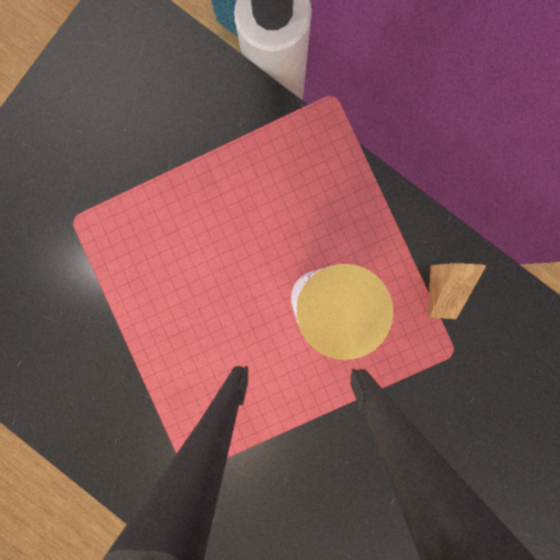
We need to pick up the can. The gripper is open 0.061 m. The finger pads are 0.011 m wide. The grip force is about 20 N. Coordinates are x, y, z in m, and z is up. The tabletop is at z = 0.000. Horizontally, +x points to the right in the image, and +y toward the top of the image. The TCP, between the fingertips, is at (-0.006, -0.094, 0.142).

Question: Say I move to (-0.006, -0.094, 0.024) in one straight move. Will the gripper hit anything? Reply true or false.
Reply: true

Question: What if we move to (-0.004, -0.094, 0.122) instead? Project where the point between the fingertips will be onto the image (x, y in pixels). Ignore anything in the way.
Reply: (300, 362)

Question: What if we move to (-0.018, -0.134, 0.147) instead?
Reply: (279, 447)

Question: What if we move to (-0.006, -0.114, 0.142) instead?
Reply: (299, 409)

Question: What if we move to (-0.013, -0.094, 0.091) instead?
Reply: (286, 348)

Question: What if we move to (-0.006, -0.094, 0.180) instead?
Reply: (305, 412)

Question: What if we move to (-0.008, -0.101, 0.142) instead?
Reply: (297, 386)

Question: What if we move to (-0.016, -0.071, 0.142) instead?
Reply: (282, 336)

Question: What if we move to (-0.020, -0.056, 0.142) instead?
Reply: (276, 311)
